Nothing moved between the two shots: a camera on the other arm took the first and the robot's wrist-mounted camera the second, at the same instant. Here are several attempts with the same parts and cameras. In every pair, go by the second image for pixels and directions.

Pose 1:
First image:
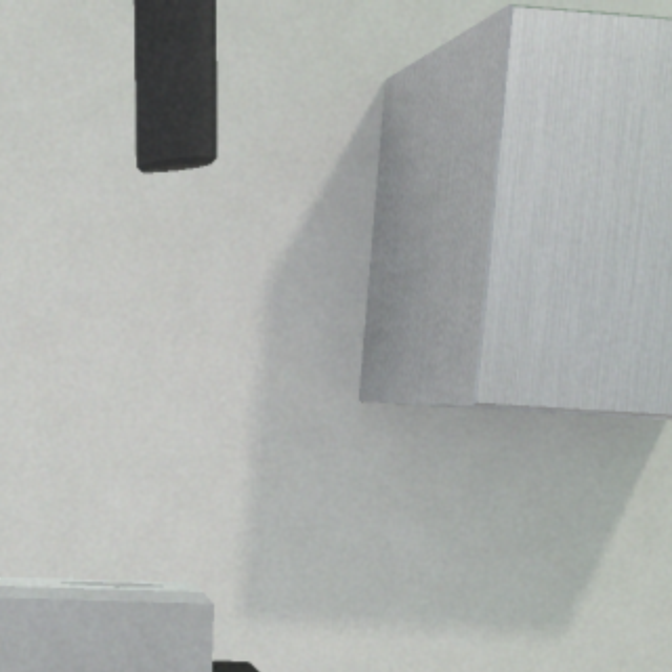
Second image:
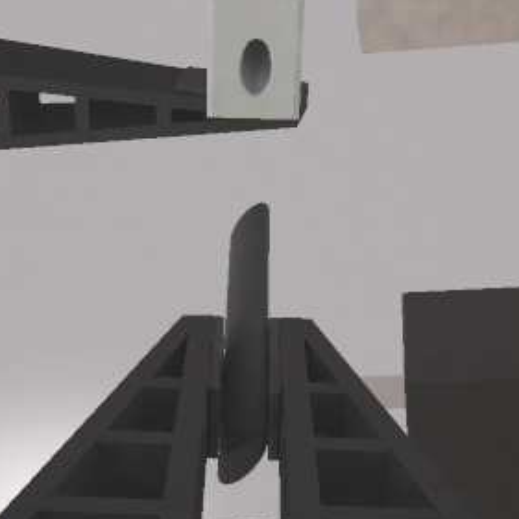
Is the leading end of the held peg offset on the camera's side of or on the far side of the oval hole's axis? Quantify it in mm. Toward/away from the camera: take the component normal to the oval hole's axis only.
Far side, 5.5 mm
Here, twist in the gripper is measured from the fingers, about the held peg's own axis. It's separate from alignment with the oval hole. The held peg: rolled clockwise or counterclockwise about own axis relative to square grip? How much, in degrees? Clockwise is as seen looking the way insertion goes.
Clockwise, 29°
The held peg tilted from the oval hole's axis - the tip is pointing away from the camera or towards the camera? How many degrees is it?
Away, 3°
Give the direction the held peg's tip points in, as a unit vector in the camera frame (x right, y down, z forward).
[0.05, -0.50, 0.87]

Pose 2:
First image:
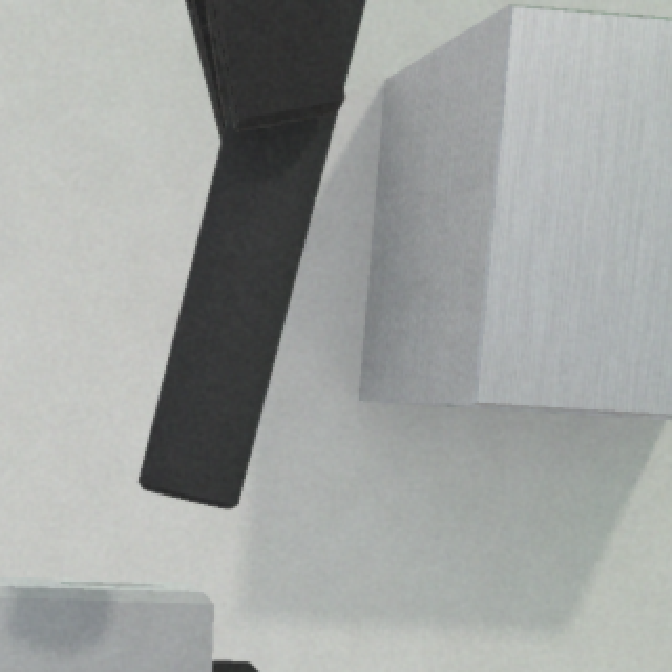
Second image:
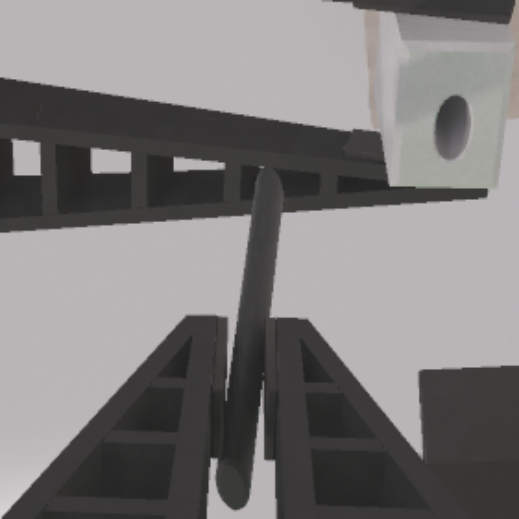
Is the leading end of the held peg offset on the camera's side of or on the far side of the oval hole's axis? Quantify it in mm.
Far side, 1.0 mm
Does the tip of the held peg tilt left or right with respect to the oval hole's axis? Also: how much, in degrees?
Right, 6°
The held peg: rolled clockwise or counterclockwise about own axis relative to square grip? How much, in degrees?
Counterclockwise, 6°
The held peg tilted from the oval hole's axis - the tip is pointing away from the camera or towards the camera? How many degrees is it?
Towards, 11°
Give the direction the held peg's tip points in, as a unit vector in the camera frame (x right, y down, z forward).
[0.12, -0.65, 0.75]

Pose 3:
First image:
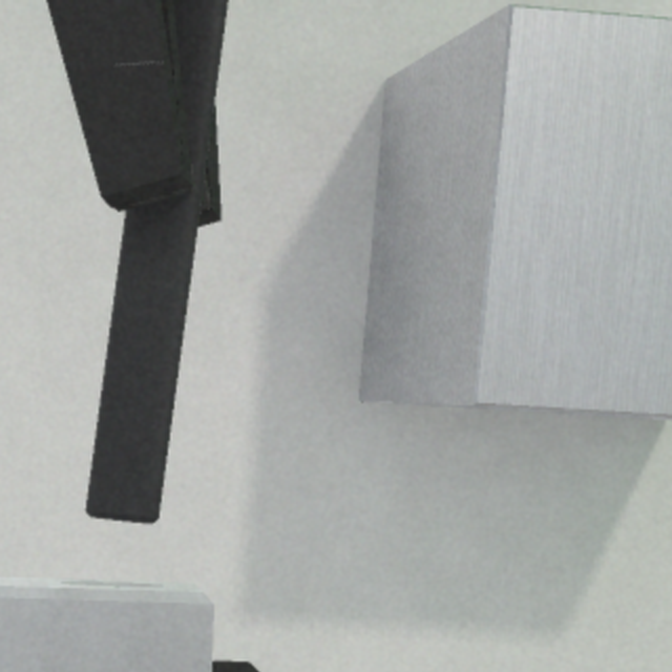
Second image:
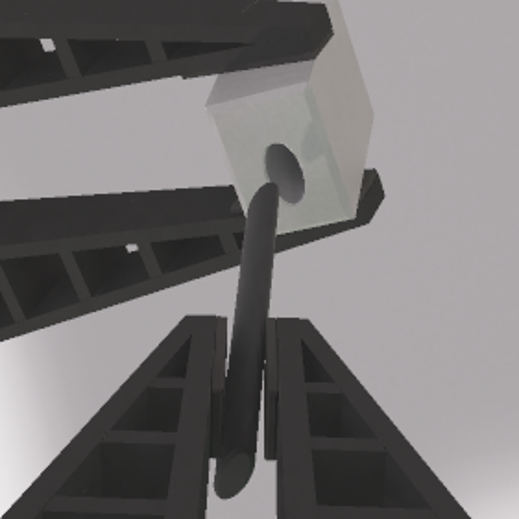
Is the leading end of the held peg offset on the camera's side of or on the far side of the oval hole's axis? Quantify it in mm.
Far side, 2.1 mm
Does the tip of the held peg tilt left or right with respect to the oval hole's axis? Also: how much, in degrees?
Left, 6°
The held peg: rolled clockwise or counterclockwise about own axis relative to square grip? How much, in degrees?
Clockwise, 18°
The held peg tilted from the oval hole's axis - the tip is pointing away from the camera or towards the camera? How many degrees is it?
Towards, 3°
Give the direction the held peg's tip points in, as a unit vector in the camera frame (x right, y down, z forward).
[0.10, -0.59, 0.80]

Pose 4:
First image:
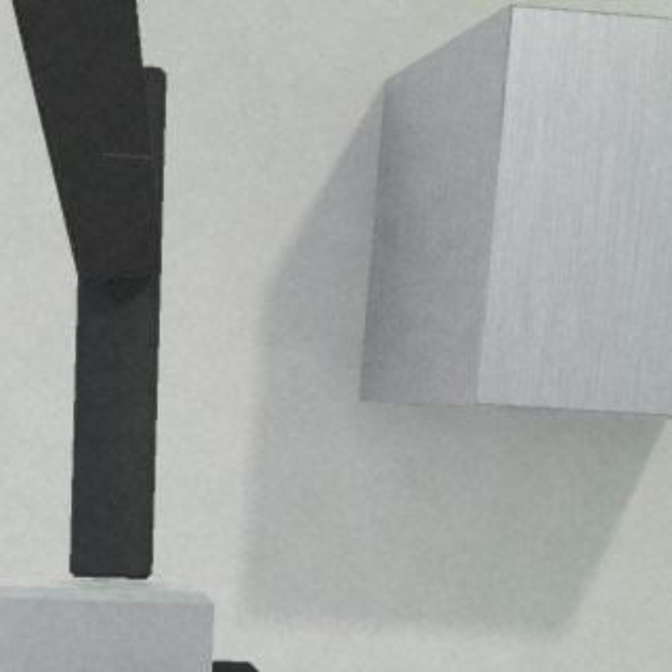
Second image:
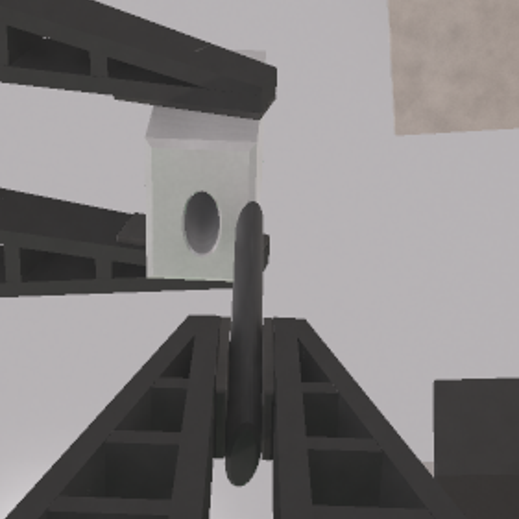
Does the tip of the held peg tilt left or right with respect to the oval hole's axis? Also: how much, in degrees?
Left, 2°
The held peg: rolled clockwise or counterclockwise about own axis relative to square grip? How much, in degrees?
Clockwise, 7°
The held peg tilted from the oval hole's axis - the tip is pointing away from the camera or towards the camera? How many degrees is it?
0°
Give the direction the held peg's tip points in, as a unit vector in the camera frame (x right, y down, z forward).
[0.05, -0.49, 0.87]
